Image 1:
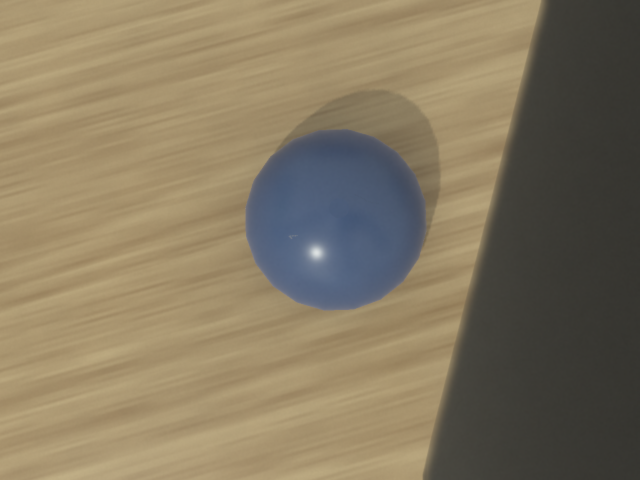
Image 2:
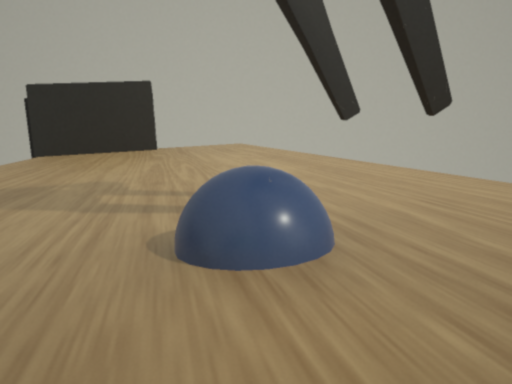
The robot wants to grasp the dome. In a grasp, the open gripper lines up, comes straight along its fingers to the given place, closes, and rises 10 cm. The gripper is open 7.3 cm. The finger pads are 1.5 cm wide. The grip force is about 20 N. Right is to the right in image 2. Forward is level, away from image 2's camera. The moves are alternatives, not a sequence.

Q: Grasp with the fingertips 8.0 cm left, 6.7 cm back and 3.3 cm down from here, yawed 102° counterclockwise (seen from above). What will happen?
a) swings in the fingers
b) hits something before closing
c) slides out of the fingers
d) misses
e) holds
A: c

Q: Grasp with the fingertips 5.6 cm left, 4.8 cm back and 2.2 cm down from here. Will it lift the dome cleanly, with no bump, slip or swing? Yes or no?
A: No

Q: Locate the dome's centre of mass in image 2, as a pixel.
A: (252, 215)

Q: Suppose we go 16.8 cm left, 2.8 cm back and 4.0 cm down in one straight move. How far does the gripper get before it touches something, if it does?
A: About 9.0 cm
